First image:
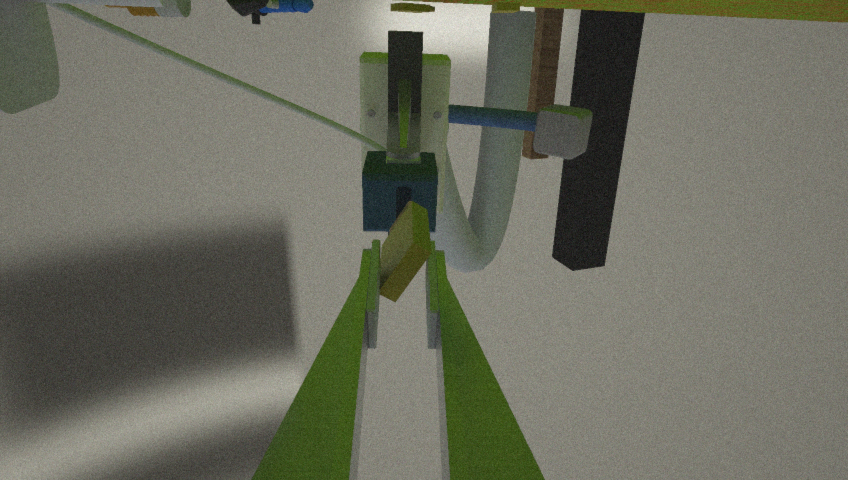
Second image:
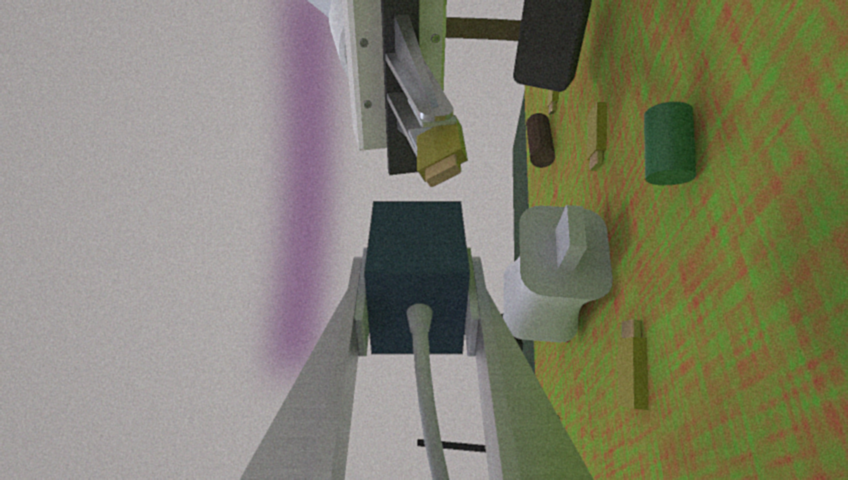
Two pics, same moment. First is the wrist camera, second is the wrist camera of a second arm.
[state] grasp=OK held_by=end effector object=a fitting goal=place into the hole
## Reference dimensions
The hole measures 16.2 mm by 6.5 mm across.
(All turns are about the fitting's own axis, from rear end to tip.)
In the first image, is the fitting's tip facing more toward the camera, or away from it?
Away

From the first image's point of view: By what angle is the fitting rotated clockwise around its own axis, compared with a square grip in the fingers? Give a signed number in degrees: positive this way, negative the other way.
+31
